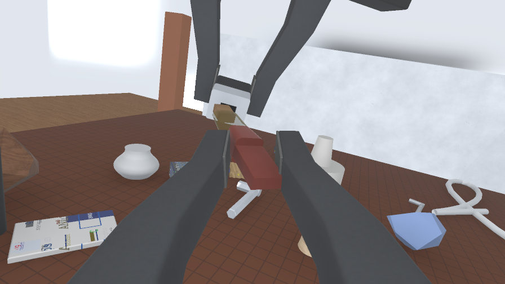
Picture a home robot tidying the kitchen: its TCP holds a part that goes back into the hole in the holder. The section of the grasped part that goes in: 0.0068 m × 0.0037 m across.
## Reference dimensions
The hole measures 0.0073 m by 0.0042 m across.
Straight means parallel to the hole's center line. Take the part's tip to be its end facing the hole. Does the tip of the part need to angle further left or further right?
Further right
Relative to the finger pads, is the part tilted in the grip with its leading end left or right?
Left
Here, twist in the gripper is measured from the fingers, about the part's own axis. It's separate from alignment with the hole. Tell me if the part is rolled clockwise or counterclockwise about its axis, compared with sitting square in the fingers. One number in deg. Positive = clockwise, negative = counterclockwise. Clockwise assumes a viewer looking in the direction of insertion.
16
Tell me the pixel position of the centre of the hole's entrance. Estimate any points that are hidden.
(227, 108)
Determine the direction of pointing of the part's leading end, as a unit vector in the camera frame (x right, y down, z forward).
[-0.36, -0.52, 0.78]
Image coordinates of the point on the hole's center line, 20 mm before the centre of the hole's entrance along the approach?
(223, 128)
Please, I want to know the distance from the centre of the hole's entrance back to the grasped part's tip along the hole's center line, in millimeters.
1.3 mm
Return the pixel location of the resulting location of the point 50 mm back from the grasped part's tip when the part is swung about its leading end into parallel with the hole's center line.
(201, 173)
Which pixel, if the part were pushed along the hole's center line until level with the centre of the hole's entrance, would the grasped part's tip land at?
(220, 106)
